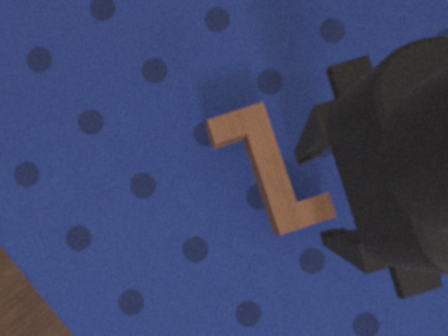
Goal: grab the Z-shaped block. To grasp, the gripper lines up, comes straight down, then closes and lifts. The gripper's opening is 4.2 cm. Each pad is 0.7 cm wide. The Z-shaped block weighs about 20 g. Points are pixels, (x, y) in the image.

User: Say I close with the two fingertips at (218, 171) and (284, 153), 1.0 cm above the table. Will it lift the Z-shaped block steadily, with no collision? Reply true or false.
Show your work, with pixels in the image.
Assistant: Way in: clear.
The fingers overlap it by 0.9 cm from their tips.
Width at the pads: 1.5 cm
Once gripped, the pads press on it about 5° from head-on.
Weight: about 20 g
Center of mass: (268, 170), 0.7 cm horizontally from the middle of where it's gripped
The pads can hold that.
Answer: true
